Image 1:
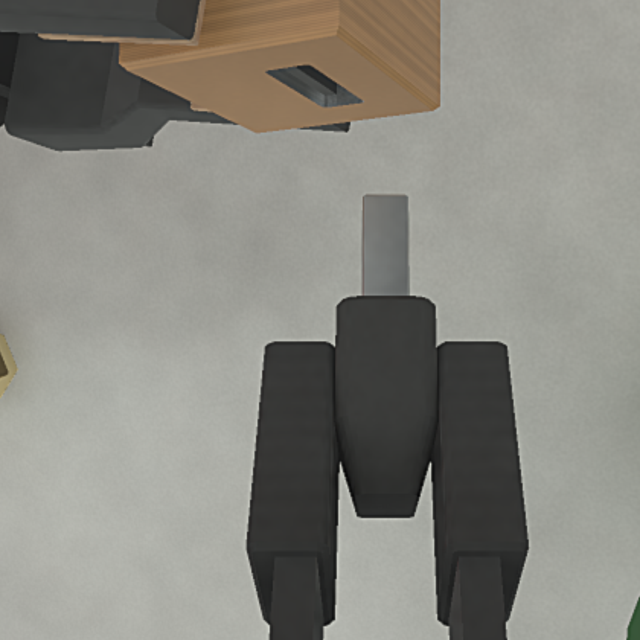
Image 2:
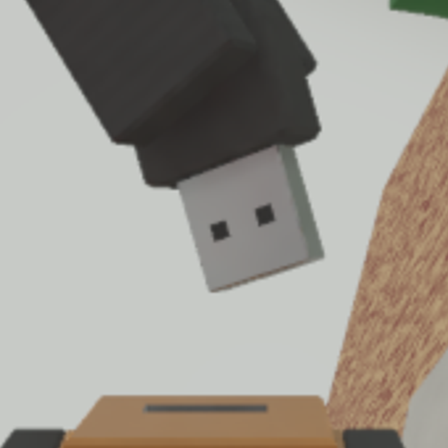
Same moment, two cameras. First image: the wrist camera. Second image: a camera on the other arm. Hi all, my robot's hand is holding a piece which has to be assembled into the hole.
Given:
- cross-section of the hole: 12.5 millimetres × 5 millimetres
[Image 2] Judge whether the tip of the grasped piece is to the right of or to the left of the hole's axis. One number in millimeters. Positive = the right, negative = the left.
+6.4
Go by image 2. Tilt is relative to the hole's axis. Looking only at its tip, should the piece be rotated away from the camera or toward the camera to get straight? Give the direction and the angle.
Away from the camera, 8°
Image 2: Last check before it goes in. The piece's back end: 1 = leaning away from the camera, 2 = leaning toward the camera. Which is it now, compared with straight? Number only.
1
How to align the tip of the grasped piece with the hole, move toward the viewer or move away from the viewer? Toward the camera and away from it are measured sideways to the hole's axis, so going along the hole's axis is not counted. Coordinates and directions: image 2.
toward
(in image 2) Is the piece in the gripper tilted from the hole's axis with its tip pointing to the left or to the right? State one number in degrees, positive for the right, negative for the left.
+16
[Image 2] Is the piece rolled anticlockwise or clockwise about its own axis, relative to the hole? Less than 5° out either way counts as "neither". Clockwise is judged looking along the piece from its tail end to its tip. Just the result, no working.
clockwise
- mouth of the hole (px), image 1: (316, 87)
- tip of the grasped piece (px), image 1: (385, 223)
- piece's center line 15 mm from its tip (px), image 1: (385, 359)
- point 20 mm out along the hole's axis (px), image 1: (314, 286)
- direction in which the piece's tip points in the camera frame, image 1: [0.00, -0.93, 0.37]
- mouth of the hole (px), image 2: (205, 408)
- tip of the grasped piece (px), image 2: (267, 276)
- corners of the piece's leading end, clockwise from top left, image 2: (207, 294), (310, 260), (327, 258), (226, 291)
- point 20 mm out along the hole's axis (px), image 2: (203, 207)
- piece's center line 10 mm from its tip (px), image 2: (239, 181)
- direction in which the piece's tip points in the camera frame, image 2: [0.28, 0.96, 0.06]
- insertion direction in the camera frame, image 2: [0.00, 0.98, 0.20]
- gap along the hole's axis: 12.9 mm
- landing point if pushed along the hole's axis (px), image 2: (267, 400)
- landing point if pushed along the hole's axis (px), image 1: (385, 99)
